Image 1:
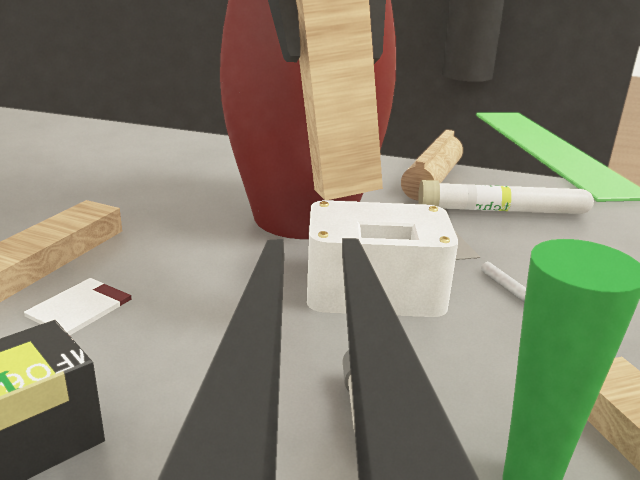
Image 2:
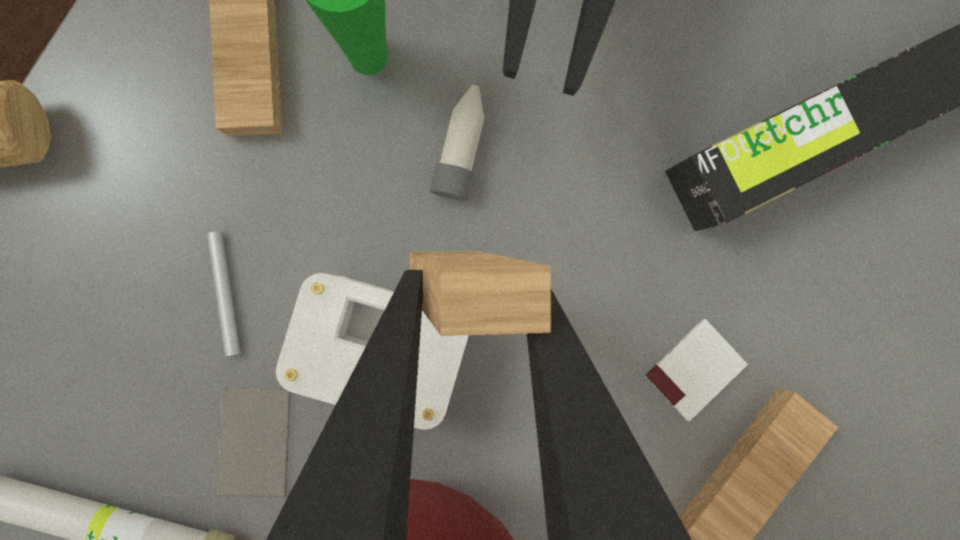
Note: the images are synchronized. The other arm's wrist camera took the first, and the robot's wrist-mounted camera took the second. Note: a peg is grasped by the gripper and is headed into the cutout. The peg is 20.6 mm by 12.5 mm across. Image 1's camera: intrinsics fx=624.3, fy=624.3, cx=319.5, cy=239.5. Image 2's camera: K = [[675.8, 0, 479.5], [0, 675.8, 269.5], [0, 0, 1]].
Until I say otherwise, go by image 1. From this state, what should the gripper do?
Tilt the peg's back end 9° right and 2° to the near side, pivoting on its tip. Twist it 17° clockwise, as seen from its back end. Shift the peg 16 mm right and 25 mm to the far side. Then slide it straight in.
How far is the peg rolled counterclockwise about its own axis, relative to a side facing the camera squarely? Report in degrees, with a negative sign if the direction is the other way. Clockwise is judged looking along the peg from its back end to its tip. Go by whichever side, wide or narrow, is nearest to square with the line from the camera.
17
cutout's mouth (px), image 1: [387, 230]
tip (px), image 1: [348, 189]
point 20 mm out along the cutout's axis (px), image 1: [392, 183]
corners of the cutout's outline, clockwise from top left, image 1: [360, 222], [412, 224], [416, 238], [361, 236]
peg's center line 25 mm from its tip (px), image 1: [341, 117]
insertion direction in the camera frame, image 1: [-0.04, 0.89, 0.45]
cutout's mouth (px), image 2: [373, 328]
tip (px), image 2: [444, 272]
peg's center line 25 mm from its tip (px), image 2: [456, 279]
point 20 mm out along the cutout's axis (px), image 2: [366, 331]
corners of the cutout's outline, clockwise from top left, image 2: [348, 299], [410, 317], [398, 356], [336, 338]
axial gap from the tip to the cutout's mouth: 26 mm
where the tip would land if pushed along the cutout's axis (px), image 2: [445, 275]
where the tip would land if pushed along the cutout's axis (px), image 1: [343, 256]
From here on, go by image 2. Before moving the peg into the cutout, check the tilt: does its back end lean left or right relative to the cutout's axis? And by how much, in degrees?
7° right
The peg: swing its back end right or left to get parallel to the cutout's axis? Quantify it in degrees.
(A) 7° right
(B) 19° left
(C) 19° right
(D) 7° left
D
